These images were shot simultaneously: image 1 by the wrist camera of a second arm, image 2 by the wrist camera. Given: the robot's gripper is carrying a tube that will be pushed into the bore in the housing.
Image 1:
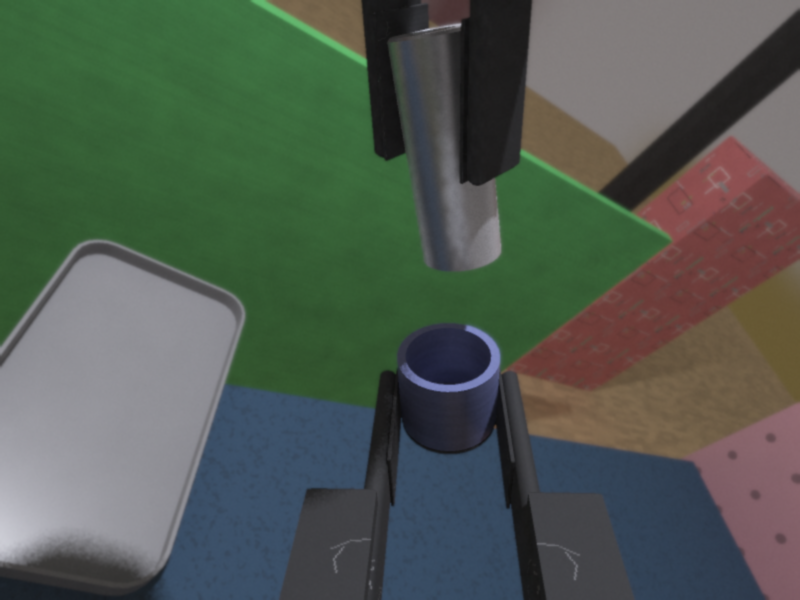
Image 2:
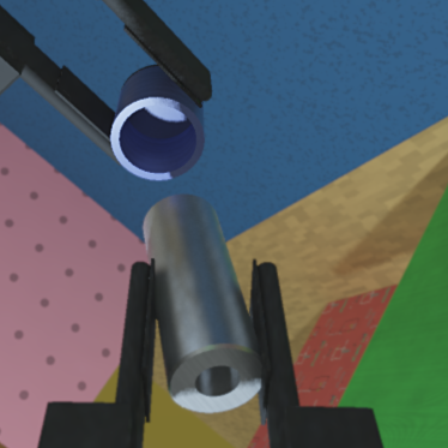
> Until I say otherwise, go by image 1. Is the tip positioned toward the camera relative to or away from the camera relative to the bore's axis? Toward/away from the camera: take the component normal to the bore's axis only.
away
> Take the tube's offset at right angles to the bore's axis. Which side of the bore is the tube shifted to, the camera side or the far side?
The far side, 15.5 mm.
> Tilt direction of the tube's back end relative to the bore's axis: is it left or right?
left
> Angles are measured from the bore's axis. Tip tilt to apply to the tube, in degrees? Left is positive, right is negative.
+7°
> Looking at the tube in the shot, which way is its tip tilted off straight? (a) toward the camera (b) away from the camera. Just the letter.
a
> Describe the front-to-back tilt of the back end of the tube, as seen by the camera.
Leaning away from the camera
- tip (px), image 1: (461, 253)
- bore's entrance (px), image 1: (448, 354)
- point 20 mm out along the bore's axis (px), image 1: (447, 293)
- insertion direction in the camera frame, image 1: [0.05, 0.81, 0.58]
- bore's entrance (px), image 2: (157, 140)
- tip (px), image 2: (180, 225)
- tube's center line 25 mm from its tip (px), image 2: (195, 286)
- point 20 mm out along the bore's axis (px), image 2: (154, 177)
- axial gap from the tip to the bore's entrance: 22.3 mm
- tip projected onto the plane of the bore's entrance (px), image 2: (181, 181)
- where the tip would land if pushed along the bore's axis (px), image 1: (461, 319)
